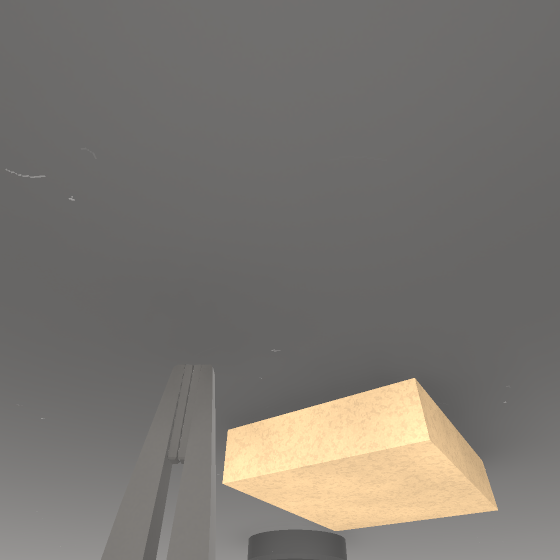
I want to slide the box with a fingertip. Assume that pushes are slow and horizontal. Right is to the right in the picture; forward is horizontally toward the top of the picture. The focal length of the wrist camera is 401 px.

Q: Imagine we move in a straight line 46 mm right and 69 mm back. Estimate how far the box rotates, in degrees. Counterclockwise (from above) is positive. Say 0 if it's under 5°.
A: 0
